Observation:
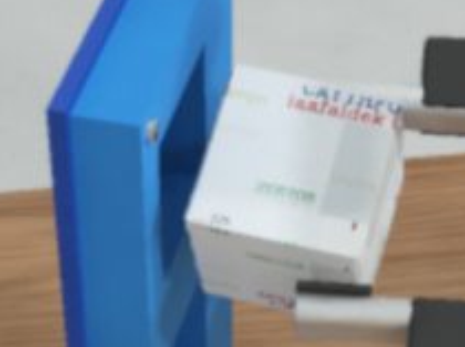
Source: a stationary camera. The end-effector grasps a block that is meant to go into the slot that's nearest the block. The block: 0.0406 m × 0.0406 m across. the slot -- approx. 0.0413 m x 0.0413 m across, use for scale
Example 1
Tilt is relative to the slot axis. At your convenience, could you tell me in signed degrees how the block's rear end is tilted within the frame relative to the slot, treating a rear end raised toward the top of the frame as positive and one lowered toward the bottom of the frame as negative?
-3.2°
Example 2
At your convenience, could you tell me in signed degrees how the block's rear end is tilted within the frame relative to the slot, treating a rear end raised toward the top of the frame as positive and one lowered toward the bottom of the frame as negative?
-3.2°
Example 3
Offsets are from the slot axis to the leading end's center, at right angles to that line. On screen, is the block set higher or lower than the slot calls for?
lower
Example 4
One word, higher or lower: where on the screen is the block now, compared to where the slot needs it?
lower
